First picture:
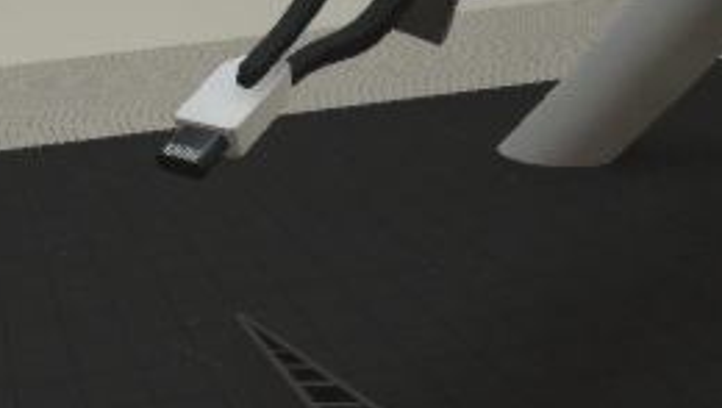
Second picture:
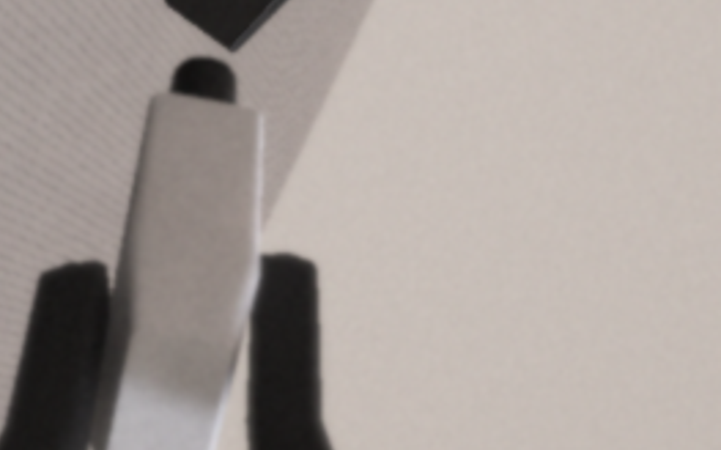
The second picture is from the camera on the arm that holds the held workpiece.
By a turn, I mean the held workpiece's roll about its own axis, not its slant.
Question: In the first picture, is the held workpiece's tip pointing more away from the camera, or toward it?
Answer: Toward
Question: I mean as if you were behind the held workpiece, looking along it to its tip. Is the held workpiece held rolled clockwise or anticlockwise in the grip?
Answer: Clockwise
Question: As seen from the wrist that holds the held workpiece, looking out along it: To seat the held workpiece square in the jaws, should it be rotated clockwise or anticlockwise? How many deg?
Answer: Anticlockwise, 15 degrees
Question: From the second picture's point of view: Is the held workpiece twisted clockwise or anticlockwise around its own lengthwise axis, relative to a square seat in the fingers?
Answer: Clockwise
